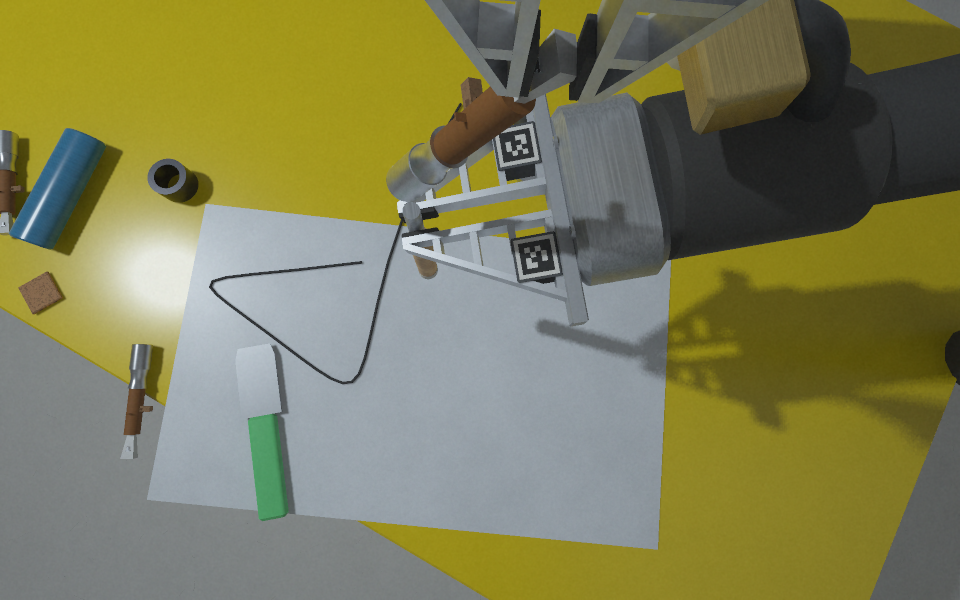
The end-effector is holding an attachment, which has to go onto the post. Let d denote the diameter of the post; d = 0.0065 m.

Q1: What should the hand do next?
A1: Swing the attachment's tail end 27.5° to the left and 9.8° further from the camera, pivoting on its bottom. Shift the attachment 2.5 mm nearer to the camera. Then push it straight on.
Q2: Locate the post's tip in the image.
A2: [411, 210]
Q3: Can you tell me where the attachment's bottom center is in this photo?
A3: [404, 182]
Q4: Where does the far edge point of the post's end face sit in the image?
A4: [408, 202]
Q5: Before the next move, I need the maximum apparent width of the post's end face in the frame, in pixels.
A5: 18
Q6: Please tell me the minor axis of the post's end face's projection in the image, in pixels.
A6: 17
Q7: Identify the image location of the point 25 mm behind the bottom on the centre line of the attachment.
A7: [439, 155]
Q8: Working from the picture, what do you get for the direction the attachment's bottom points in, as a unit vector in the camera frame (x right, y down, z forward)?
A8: [-0.52, 0.11, 0.85]
